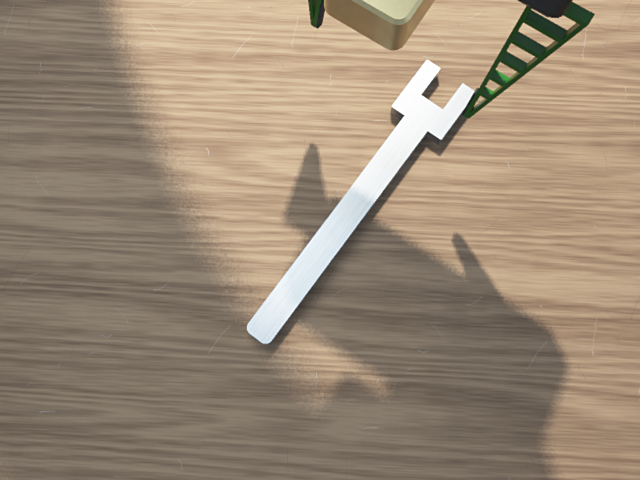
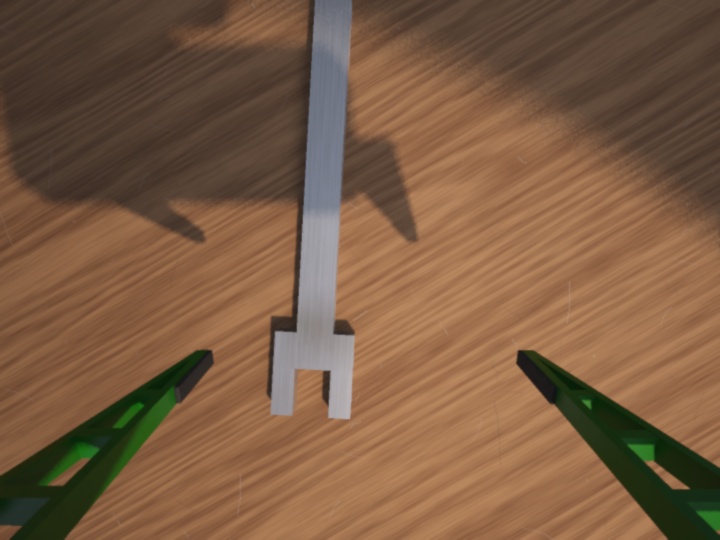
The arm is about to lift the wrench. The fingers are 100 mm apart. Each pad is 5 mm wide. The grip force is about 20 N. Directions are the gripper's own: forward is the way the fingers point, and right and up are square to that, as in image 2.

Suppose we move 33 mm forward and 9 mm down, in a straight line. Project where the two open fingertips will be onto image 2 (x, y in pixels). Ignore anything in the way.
[249, 336] and [479, 336]

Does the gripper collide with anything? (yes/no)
no
